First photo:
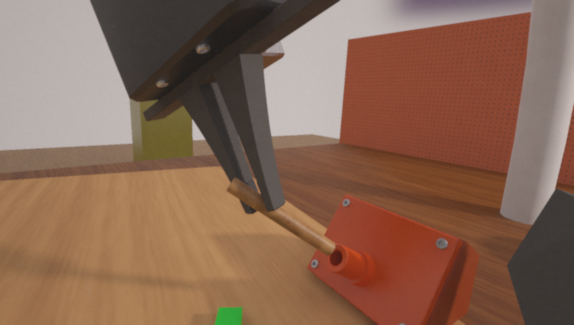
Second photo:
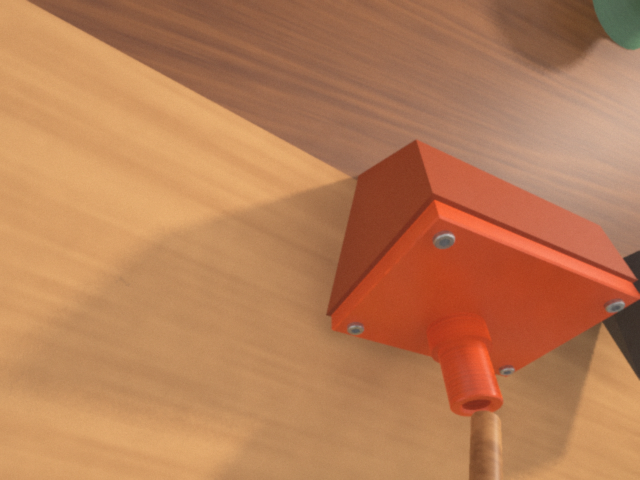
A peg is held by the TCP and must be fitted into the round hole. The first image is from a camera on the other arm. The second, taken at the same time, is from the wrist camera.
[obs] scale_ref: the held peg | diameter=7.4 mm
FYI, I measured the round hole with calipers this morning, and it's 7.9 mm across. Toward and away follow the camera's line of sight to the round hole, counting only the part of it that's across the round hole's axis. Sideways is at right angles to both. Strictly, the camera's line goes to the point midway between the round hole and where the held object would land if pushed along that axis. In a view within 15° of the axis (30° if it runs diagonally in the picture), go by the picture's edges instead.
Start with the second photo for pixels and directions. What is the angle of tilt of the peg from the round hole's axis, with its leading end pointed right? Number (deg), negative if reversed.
+12
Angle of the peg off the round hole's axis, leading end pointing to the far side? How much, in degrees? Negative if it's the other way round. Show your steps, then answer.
If it were straight, the peg would be seen about 70° from end-on
It's seen about 50° from end-on
Its rear end leans 70 - 50 = 20° to the near side, so its leading end points to the far side
Final answer: +20
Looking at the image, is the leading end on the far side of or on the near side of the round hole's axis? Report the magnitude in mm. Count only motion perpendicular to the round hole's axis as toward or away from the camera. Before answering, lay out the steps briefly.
The second photo: leading end at (485, 420), round hole at (476, 406)
The first photo: leading end at (330, 248), round hole at (335, 257)
Let g be the gap along the axis, d the offset away from the second photo's camera, and s the offset to the right in the second photo
s ≈ 1.2 mm
In the second photo it looks 3.6 mm out along the axis: 0.93 g + 0.37 d = 3.6
In the first photo it looks -2.9 mm across the axis (down is positive): 0.76 d - 0.65 s = -2.9
Solving: g = 5.0 mm, d = -2.8 mm
Final answer: 2.8 mm to the near side
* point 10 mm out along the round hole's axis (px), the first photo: (323, 252)
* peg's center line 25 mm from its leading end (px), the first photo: (290, 223)
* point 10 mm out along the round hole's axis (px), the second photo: (487, 444)
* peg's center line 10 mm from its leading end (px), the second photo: (485, 454)
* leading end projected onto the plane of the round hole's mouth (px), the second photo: (480, 402)
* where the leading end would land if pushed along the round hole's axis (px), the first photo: (335, 251)
